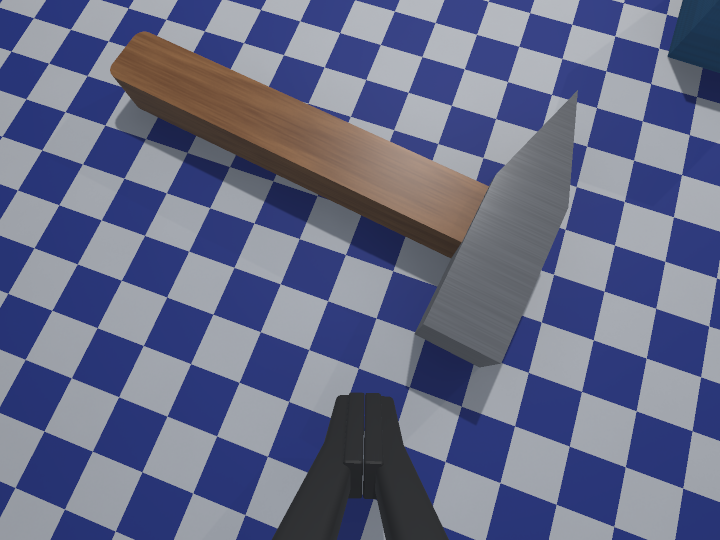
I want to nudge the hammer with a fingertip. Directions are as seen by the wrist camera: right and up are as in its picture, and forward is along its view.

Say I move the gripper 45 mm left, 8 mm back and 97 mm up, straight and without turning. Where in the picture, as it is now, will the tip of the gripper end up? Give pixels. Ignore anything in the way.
(238, 141)

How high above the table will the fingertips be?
48 mm

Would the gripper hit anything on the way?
No
